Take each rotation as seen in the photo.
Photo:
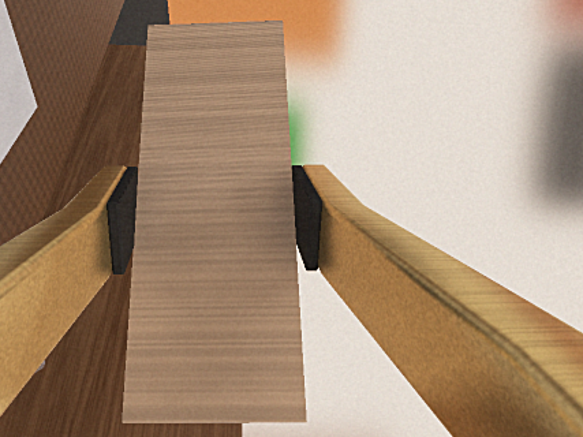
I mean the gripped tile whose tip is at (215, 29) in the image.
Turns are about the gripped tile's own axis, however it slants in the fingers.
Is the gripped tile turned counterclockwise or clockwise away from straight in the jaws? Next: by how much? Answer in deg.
counterclockwise, 4°
